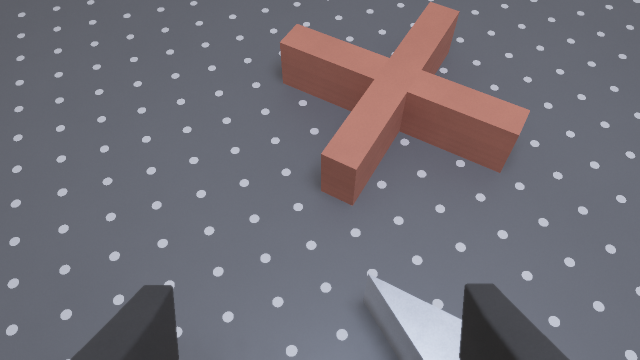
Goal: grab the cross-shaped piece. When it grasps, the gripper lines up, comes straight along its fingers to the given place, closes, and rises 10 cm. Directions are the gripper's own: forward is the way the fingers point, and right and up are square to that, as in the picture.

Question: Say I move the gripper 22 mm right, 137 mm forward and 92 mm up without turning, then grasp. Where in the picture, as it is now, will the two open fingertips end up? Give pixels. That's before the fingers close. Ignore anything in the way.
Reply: (283, 2) and (442, 2)

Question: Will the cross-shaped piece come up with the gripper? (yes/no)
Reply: no
